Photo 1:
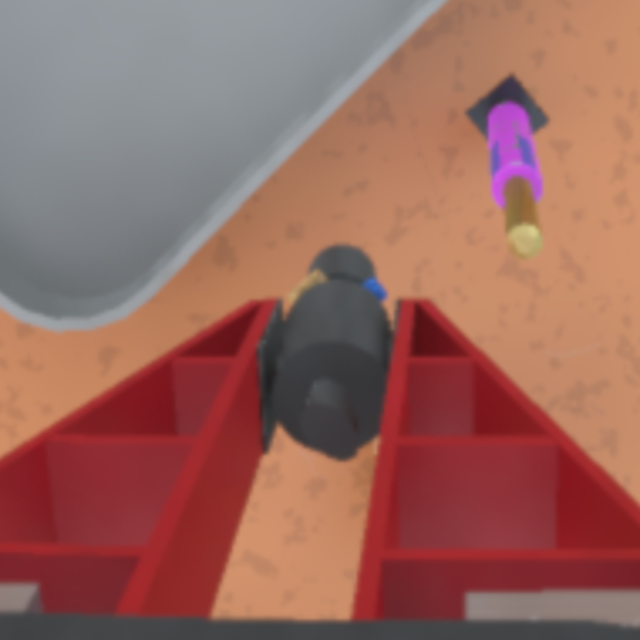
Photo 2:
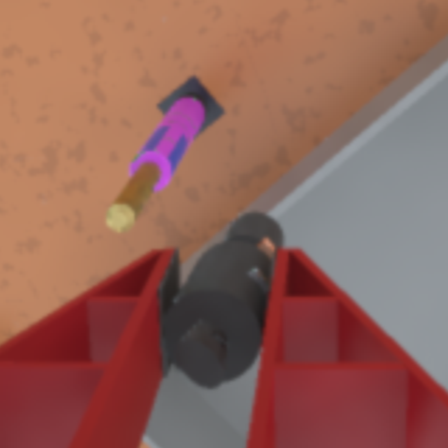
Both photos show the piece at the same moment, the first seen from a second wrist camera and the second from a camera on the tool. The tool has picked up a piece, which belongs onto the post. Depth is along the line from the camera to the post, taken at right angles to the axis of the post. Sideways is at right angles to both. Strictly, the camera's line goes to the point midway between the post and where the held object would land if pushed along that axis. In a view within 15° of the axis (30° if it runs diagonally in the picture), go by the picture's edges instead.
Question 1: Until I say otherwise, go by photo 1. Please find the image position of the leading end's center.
(342, 276)
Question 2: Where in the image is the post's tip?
(525, 244)
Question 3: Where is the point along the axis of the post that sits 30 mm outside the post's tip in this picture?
(533, 301)
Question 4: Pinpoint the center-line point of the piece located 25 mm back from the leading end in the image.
(337, 331)
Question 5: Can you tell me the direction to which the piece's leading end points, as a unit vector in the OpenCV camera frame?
[-0.06, -0.35, 0.93]
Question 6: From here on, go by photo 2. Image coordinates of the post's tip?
(119, 219)
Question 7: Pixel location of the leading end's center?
(256, 238)
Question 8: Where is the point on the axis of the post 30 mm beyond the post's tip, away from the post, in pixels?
(87, 268)
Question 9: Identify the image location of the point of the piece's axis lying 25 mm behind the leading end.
(235, 283)
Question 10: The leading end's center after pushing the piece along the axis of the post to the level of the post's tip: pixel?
(261, 215)
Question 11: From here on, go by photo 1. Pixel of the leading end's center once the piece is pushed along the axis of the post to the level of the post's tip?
(350, 248)
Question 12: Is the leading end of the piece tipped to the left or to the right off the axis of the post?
left
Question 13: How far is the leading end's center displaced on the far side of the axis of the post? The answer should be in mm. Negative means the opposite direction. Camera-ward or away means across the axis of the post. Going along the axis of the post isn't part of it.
3.2
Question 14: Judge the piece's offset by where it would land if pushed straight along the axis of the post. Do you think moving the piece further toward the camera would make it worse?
No
